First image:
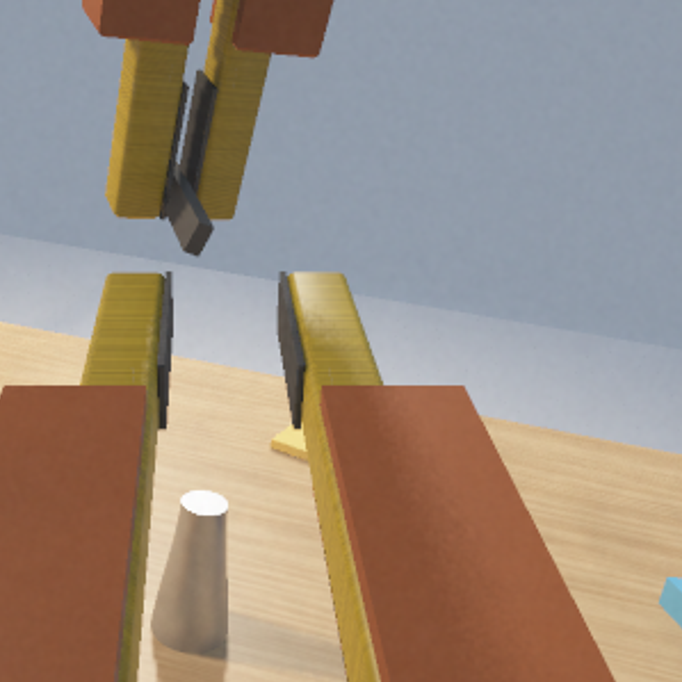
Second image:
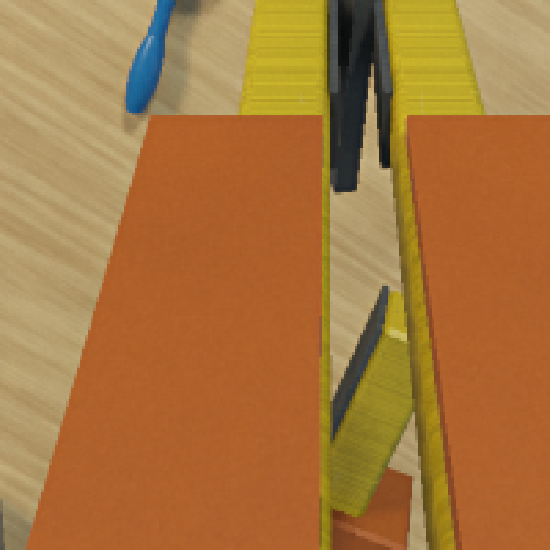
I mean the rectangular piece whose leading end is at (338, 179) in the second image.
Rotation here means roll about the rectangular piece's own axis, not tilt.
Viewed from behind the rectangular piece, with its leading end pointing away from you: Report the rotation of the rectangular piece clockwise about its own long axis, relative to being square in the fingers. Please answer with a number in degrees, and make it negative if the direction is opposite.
-18
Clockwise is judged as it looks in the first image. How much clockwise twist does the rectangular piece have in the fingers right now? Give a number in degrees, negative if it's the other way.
18
